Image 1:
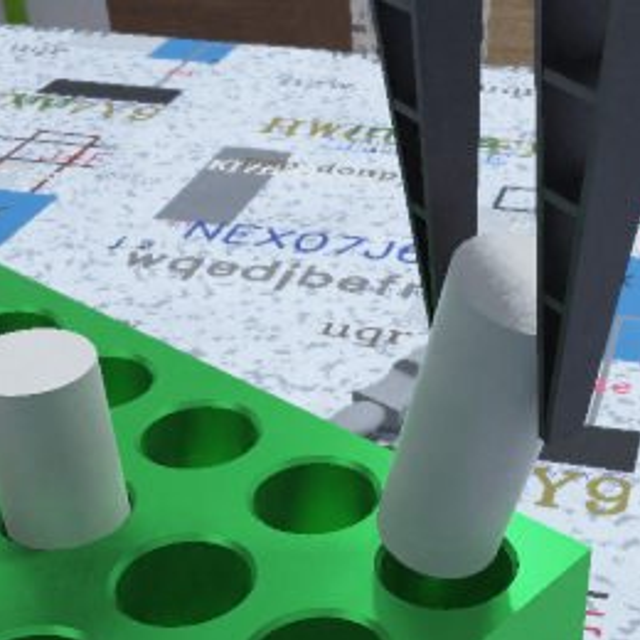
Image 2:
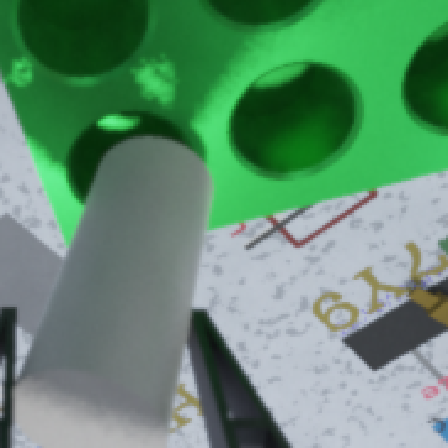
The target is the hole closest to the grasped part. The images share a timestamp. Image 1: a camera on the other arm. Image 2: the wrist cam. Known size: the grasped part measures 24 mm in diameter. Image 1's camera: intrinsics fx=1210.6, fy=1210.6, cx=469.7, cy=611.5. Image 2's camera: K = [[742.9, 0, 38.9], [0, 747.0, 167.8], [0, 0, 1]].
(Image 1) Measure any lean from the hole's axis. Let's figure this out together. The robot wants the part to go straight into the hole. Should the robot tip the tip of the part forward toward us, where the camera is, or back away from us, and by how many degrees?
Forward toward us, 11 degrees.
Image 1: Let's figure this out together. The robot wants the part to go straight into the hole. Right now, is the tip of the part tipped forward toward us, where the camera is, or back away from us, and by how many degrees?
Back away from us, 11 degrees.
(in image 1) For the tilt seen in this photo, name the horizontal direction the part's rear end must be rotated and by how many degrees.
Left, 14°
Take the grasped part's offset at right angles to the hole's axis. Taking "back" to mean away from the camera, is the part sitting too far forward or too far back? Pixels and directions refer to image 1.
too far back
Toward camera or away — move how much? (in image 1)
4.9 mm toward the camera.
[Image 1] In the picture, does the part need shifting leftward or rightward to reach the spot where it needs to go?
It needs shifting rightward.
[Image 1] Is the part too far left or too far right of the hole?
left
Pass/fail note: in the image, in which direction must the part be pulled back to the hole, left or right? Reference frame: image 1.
Right
